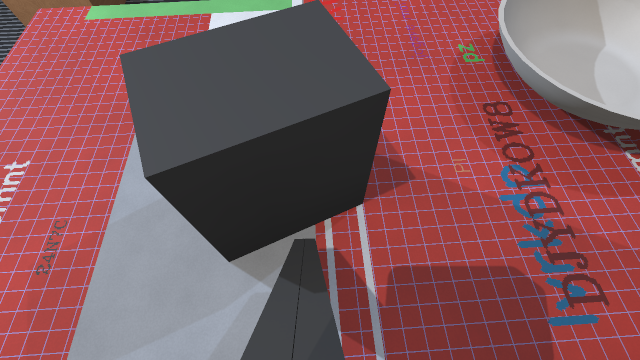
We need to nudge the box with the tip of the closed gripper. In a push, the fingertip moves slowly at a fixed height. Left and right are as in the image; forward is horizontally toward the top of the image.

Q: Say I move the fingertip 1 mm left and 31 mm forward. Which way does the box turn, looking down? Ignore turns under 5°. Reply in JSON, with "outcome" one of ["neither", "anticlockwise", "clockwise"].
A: {"outcome": "anticlockwise"}

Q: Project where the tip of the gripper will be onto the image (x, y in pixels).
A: (305, 187)

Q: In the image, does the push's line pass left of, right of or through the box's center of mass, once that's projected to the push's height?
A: Right of it
